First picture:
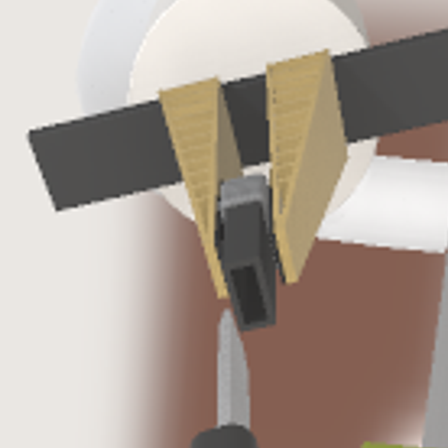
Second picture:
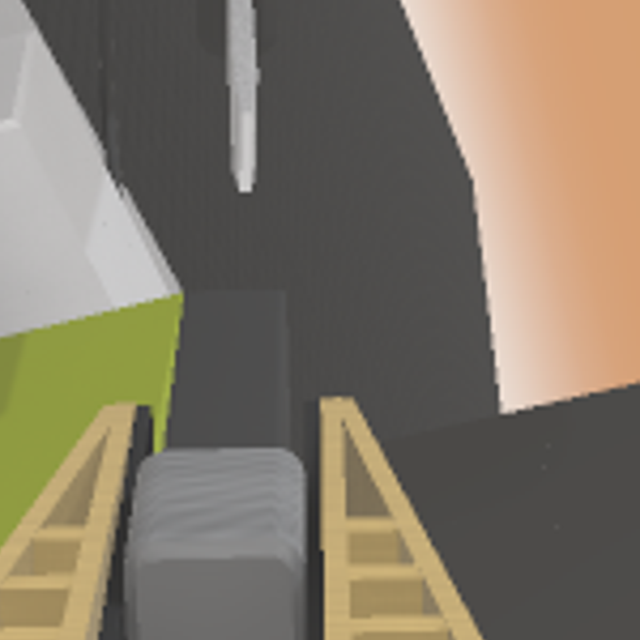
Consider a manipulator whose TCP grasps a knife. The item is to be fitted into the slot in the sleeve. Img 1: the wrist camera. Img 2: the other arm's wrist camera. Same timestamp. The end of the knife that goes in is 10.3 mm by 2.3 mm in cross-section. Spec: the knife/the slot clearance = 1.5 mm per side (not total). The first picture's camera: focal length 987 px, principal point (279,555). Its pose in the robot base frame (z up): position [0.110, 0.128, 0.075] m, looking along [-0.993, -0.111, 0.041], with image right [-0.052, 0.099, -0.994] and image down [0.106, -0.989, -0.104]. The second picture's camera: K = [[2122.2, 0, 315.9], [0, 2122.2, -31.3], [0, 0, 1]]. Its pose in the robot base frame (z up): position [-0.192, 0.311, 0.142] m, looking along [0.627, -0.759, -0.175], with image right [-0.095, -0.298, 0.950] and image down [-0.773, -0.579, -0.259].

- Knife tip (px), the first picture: (233,330)
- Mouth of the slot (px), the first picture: (249,295)
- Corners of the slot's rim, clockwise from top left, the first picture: (229,269), (254,264), (268,320), (244,324)
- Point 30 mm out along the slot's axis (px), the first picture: (247,369)
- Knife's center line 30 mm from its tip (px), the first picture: (234,411)
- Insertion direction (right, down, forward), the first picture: [-0.01, -0.67, 0.74]
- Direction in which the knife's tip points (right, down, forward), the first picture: [-0.04, -0.62, 0.78]
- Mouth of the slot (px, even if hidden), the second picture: (237,381)
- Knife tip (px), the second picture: (246,152)
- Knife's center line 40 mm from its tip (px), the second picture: (239,13)
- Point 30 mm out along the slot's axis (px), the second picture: (246,242)
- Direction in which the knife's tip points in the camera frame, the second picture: [0.05, 0.31, -0.95]
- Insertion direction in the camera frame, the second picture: [0.01, 0.26, -0.96]
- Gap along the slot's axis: 30.6 mm
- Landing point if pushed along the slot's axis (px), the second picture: (236,281)
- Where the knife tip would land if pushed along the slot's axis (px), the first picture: (237,257)
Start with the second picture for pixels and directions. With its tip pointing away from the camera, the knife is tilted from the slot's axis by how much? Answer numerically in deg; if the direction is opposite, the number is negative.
3
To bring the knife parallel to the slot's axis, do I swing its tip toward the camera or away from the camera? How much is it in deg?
Toward, 3 deg
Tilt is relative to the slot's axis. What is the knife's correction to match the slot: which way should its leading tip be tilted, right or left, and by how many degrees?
Left, 3 degrees
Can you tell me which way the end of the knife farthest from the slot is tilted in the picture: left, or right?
Left
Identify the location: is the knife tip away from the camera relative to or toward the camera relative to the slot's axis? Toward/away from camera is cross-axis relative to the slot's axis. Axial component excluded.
Toward
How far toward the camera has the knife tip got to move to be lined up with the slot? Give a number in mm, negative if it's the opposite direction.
-9.0
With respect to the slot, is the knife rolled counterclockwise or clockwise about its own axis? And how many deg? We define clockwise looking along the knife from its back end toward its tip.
Counterclockwise, 3 deg
